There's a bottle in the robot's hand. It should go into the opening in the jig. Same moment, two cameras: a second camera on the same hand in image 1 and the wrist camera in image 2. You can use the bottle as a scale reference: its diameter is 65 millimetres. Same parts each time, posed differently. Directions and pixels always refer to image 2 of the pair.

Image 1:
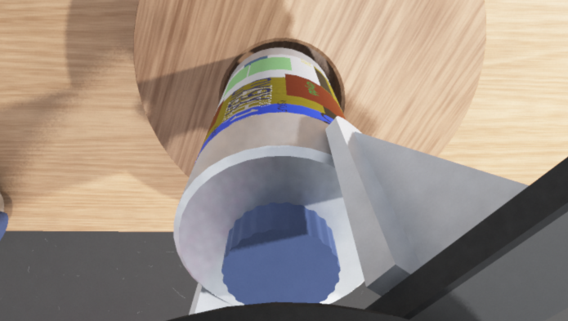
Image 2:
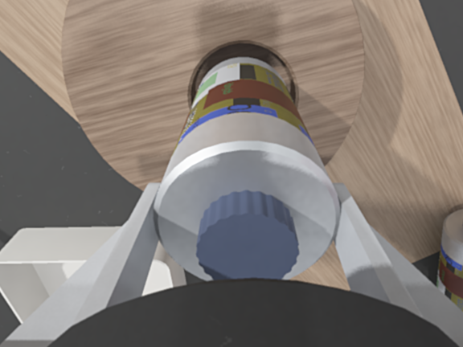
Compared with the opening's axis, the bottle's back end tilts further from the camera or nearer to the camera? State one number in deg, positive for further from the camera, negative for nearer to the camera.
0
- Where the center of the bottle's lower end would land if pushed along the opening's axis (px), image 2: (242, 104)
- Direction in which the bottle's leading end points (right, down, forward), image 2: [-0.01, -0.54, 0.84]

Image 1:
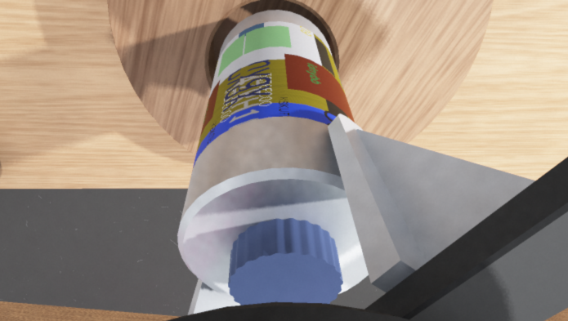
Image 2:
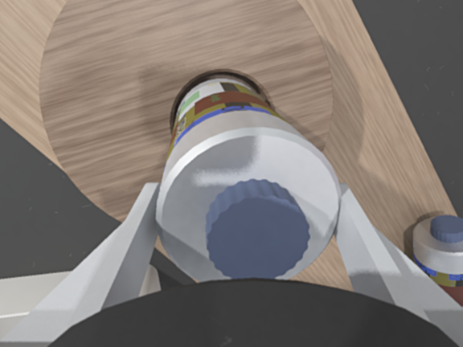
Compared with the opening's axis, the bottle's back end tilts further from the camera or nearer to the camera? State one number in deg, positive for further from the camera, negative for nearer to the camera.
0
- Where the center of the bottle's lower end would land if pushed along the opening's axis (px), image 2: (221, 124)
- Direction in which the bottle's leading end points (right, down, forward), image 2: [-0.14, -0.42, 0.90]
